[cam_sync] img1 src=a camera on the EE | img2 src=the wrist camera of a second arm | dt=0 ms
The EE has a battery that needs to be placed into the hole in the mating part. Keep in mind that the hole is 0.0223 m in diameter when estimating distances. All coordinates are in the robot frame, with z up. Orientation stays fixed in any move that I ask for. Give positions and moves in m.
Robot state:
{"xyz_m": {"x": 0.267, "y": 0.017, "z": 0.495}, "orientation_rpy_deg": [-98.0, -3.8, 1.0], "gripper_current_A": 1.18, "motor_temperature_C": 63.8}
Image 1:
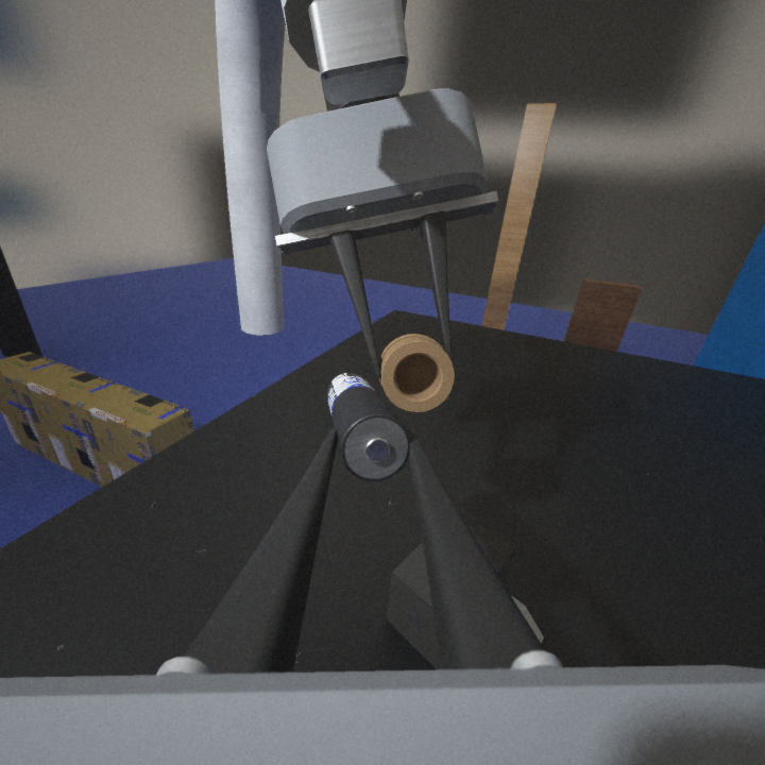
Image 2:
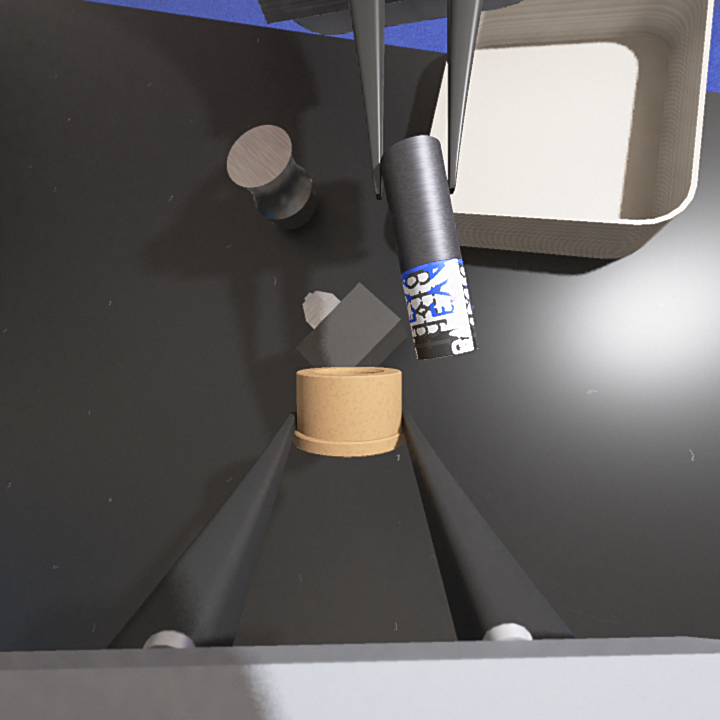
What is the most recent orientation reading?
[-98.0, -3.8, 1.0]
